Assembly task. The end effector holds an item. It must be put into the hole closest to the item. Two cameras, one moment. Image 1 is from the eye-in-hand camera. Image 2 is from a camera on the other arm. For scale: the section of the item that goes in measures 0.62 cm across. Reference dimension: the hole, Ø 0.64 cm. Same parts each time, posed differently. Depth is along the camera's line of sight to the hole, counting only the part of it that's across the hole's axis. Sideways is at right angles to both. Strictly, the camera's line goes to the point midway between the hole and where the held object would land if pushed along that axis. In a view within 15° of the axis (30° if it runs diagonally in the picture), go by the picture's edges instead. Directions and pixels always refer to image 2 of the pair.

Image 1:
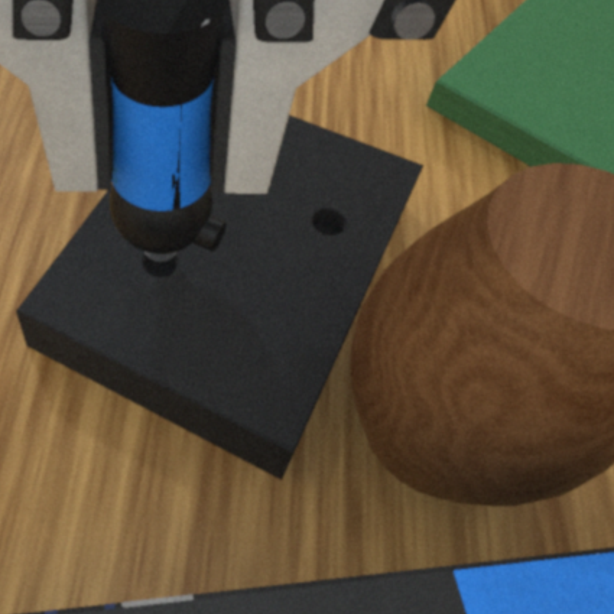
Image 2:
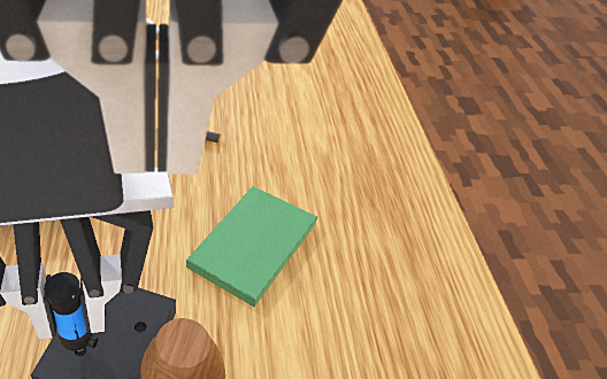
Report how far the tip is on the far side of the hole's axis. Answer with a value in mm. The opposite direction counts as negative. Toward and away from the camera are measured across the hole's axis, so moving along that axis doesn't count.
0
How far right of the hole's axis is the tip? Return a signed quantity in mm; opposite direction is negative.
0
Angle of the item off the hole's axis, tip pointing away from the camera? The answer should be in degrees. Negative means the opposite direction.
0.0
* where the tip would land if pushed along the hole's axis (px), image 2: (80, 350)
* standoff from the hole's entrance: 4 mm

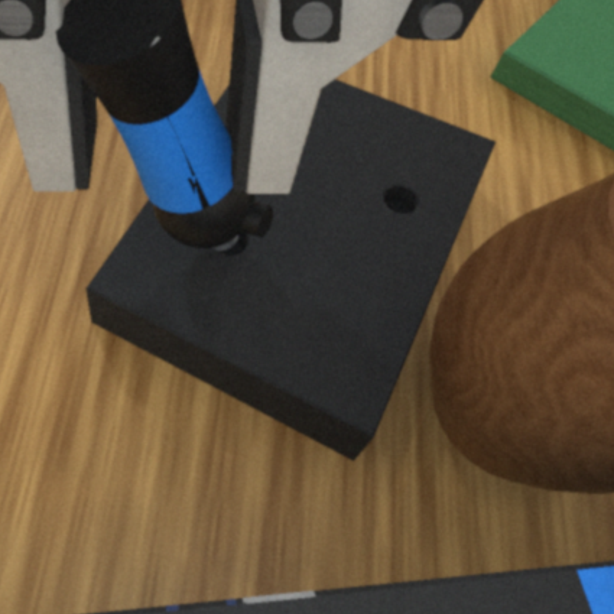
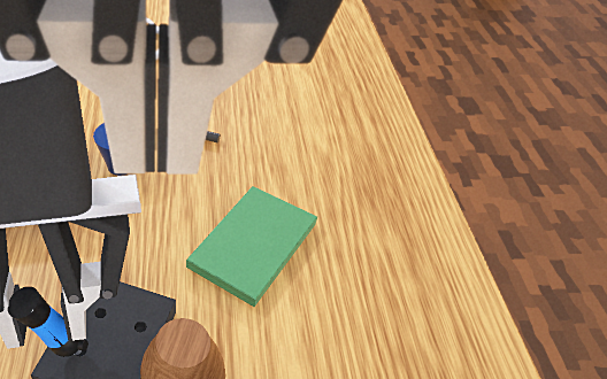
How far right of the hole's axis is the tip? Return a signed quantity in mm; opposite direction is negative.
-2
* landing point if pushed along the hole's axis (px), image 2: (77, 350)
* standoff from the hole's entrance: 1 mm

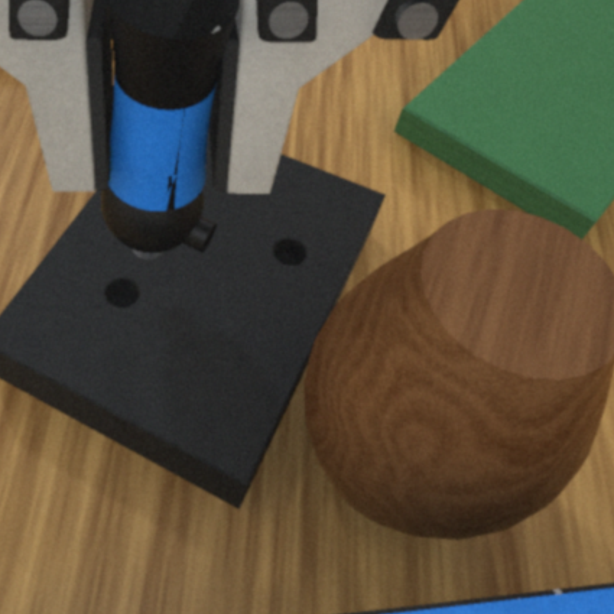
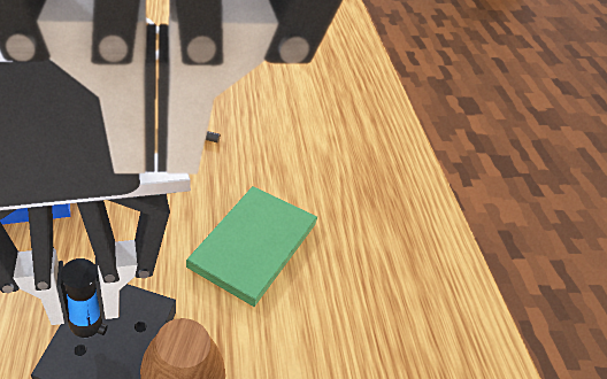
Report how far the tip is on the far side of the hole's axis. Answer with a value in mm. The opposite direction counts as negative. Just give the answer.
3
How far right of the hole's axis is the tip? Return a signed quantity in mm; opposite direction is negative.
6
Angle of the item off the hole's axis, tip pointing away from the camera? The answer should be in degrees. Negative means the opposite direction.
2.0
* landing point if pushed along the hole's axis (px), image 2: (89, 342)
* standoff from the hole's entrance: 10 mm

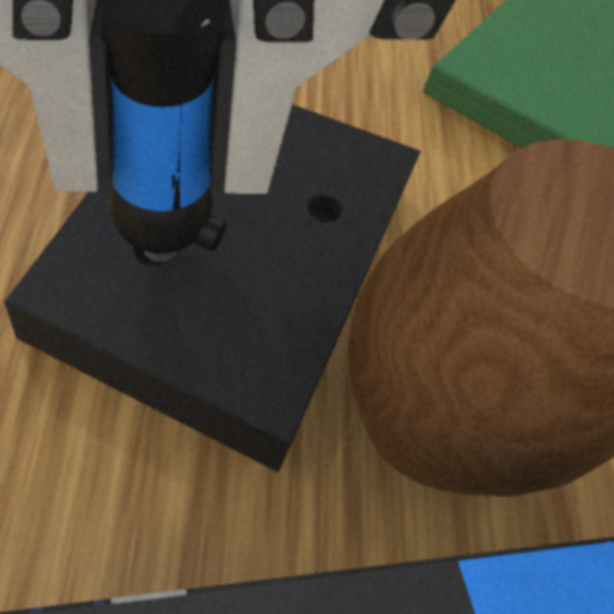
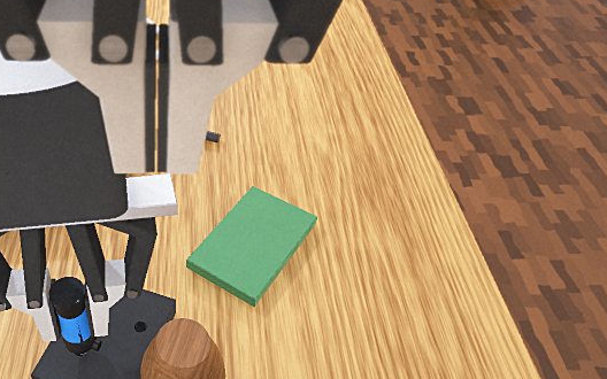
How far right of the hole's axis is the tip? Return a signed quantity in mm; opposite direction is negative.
1
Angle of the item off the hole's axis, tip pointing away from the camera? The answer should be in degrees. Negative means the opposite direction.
0.0
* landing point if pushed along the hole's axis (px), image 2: (83, 349)
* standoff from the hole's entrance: 0 mm
